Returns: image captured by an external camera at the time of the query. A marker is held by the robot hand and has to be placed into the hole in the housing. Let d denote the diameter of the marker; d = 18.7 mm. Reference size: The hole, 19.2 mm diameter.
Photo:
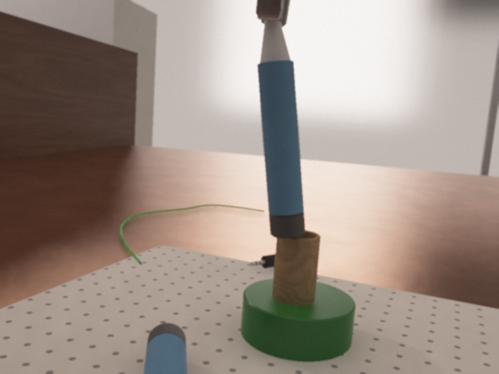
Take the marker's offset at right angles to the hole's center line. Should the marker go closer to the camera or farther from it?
Farther

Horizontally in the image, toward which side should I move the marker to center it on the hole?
The right.

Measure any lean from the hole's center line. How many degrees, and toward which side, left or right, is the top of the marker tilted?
9 degrees, left
